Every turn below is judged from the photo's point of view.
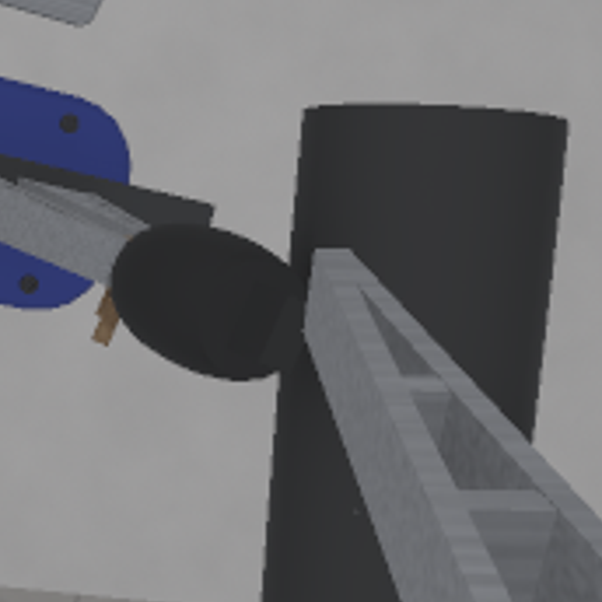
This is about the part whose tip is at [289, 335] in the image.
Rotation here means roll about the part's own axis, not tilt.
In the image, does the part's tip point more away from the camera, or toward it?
Toward
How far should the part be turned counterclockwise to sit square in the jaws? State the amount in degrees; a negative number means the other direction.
+10
